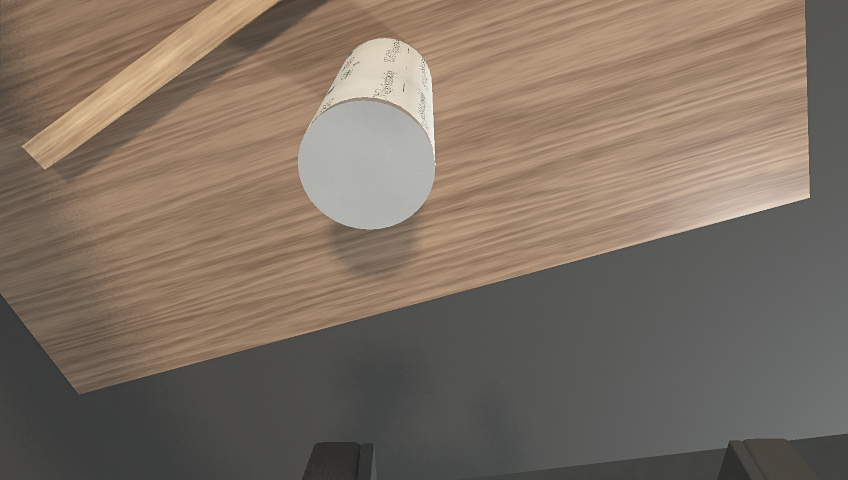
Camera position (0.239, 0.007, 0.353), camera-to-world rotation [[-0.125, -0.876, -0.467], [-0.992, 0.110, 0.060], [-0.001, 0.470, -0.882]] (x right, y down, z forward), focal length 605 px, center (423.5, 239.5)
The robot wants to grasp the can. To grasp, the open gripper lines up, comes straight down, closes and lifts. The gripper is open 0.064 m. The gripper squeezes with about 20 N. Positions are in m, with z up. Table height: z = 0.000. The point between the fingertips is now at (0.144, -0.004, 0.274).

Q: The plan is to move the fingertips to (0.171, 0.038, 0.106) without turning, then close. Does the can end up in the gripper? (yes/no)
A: yes

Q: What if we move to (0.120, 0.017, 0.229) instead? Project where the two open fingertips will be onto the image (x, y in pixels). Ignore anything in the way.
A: (326, 410) and (559, 408)

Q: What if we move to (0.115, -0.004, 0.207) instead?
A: (406, 365) and (615, 363)

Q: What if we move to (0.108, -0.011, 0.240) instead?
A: (432, 464) and (674, 462)
